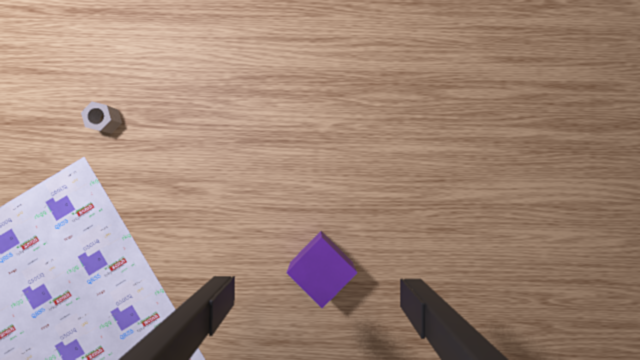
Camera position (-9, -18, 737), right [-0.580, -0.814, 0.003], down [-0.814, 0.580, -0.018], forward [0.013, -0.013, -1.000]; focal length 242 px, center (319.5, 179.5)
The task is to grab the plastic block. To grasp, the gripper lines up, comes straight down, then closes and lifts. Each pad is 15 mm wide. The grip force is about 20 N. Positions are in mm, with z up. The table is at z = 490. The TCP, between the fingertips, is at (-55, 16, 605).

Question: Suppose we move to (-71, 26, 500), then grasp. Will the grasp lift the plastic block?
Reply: Yes.

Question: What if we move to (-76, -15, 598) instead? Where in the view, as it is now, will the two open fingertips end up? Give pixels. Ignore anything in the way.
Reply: (304, 282) and (460, 284)

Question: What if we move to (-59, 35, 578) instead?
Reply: (229, 294) and (366, 296)

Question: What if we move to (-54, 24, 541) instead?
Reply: (253, 259) and (364, 261)

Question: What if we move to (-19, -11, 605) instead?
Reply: (238, 206) and (401, 208)

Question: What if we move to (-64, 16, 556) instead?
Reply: (264, 270) and (384, 272)

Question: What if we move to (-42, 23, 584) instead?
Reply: (226, 264) and (367, 266)

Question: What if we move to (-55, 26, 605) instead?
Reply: (219, 301) and (384, 303)
